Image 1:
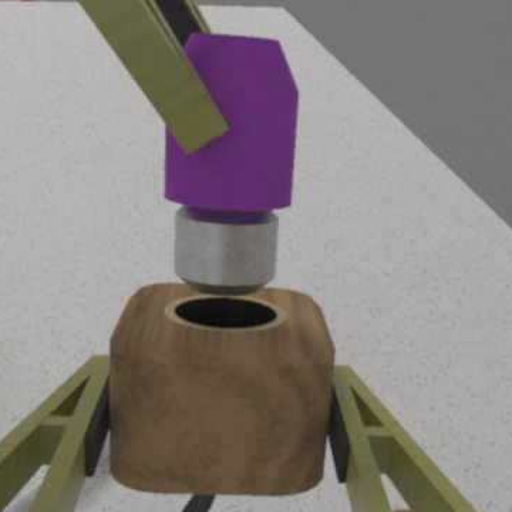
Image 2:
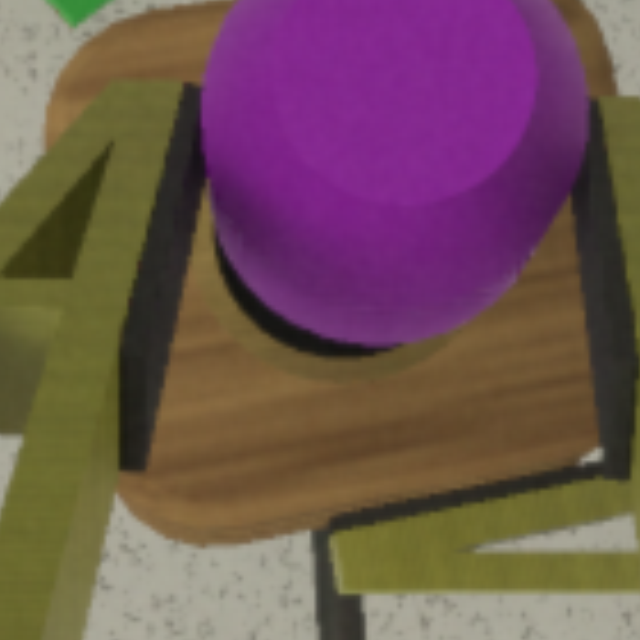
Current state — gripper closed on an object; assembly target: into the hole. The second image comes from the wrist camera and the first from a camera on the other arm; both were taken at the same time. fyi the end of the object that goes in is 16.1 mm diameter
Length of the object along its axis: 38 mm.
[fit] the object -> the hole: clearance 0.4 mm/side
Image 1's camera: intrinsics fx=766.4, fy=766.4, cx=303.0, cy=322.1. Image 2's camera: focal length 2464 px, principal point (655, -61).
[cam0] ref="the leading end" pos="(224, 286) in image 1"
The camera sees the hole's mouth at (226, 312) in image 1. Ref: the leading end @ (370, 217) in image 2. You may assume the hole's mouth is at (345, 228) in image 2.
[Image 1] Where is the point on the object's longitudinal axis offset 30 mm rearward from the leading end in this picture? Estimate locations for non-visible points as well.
(233, 92)
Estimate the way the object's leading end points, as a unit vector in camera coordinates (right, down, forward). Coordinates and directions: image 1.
[-0.07, 0.95, 0.30]
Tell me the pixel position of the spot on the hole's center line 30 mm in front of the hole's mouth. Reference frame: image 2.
(371, 124)
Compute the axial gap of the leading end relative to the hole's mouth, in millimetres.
4.7 mm
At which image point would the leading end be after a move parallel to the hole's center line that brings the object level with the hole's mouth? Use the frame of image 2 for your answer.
(366, 231)
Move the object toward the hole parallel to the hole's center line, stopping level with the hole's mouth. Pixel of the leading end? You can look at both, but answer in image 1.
(223, 314)
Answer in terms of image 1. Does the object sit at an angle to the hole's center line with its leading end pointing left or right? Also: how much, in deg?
0°
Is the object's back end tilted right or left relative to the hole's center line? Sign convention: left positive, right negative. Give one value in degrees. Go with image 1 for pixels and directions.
0
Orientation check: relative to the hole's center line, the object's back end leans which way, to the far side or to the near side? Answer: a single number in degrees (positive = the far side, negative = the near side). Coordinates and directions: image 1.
1
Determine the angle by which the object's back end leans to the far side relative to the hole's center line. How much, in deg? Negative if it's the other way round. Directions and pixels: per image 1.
1
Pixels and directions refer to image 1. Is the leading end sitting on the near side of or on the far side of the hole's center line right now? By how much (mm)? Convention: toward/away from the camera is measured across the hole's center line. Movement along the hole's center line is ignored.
Near side, 1.3 mm
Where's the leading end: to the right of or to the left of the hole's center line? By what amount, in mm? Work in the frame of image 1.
Left, 0.5 mm
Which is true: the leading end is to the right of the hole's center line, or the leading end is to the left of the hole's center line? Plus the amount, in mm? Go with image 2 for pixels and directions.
Right, 1.4 mm
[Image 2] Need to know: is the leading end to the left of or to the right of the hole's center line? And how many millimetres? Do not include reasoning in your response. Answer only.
Right, 1.4 mm
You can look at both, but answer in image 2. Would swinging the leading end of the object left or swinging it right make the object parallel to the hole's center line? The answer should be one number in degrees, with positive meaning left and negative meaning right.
1
